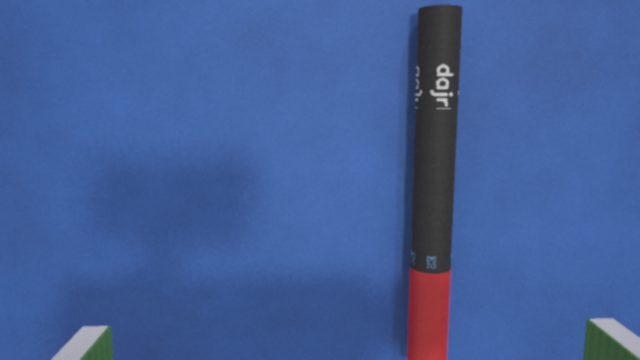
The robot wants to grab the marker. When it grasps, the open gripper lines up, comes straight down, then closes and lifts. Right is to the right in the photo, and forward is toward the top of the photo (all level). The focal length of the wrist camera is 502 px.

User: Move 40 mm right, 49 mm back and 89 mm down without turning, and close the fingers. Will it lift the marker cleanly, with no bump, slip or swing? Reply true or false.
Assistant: true

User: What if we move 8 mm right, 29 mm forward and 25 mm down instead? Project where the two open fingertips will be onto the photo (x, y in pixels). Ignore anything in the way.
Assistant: (170, 204) and (570, 201)

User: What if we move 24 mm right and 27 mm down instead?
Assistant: (237, 304) and (614, 299)

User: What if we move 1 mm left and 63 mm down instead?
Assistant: (179, 262) and (481, 258)
